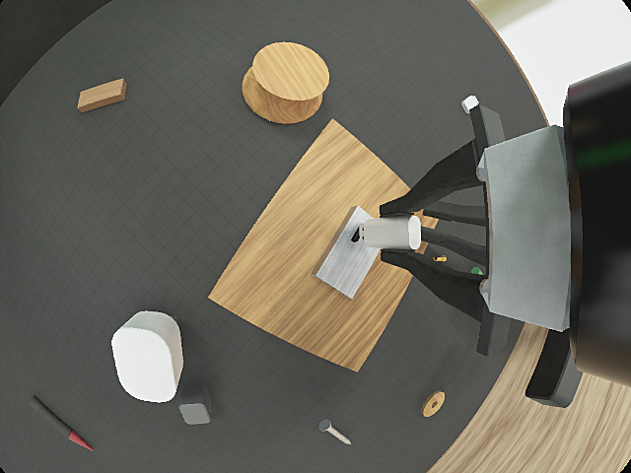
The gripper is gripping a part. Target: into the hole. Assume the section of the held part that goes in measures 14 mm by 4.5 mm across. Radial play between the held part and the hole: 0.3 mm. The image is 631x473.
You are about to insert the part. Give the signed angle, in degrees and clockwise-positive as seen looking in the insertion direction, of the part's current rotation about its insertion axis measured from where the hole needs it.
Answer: -36°
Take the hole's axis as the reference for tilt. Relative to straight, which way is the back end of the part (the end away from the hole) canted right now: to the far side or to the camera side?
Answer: Far side
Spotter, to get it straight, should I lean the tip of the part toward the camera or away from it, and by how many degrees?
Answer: Away from the camera, 5°
